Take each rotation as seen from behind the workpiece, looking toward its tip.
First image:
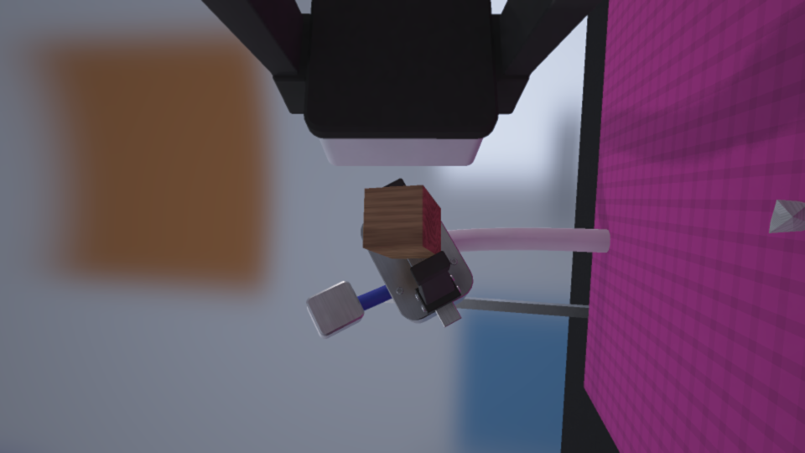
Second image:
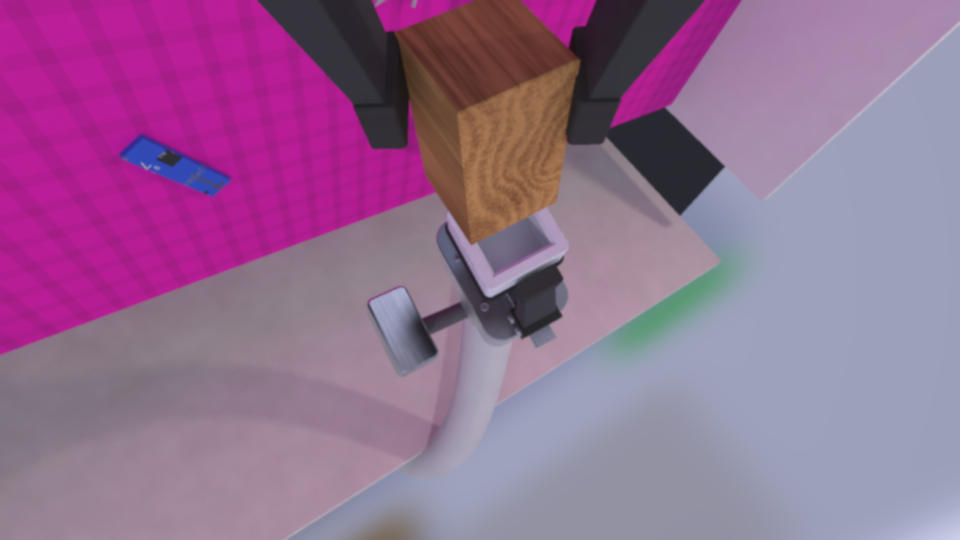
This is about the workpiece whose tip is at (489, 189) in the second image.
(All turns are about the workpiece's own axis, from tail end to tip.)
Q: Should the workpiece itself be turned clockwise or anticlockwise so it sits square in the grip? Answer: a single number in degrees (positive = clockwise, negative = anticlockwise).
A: 29
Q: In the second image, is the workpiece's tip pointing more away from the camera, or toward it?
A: away
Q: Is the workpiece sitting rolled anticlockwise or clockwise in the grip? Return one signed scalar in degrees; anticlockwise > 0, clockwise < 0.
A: 29
